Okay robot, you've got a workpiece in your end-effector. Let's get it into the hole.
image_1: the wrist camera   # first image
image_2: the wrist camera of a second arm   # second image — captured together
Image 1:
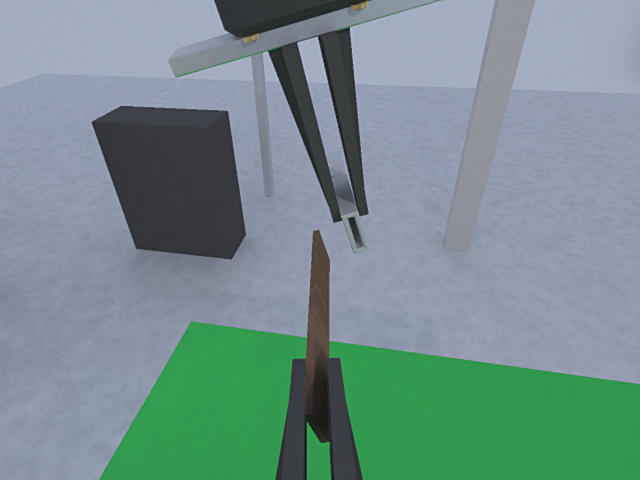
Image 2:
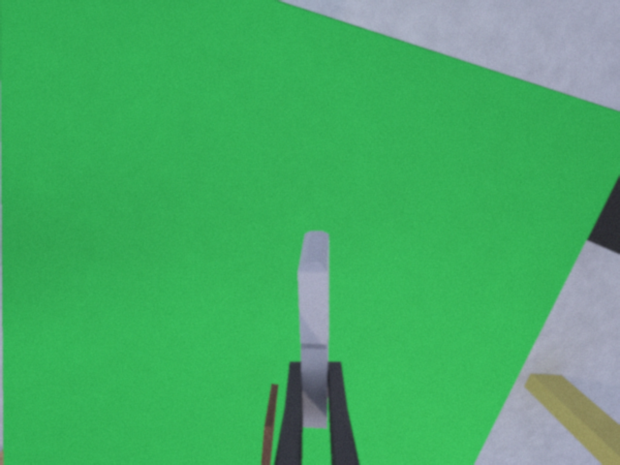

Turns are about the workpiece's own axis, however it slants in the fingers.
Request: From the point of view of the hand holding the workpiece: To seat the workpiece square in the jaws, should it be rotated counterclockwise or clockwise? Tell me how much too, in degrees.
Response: Clockwise, 15 deg

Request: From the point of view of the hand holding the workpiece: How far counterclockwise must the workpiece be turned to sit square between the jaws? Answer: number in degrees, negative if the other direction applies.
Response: -15

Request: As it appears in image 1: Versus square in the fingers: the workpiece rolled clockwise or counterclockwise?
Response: Counterclockwise
